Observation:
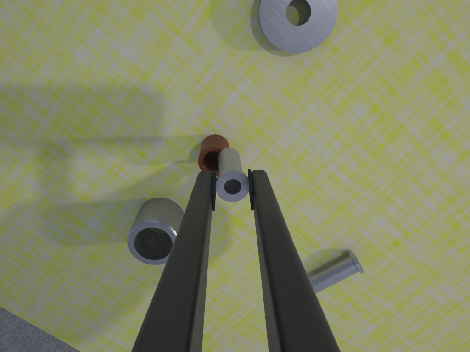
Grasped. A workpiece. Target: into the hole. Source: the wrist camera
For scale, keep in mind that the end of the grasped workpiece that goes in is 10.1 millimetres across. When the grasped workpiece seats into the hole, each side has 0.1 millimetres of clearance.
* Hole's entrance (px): (213, 162)
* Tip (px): (229, 157)
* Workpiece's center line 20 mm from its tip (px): (231, 175)
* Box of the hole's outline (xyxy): [203, 151, 224, 172]
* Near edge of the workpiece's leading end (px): (229, 147)
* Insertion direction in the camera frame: [-0.01, -0.39, 0.92]
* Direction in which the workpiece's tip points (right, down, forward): [-0.06, -0.42, 0.91]
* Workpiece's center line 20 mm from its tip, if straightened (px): (228, 174)
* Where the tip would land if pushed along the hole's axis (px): (229, 154)
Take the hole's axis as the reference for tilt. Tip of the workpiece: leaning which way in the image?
Left
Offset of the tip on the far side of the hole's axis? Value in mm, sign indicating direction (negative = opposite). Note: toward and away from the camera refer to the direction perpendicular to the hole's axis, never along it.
-4
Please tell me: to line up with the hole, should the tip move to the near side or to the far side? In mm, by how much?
Far side, 4 mm
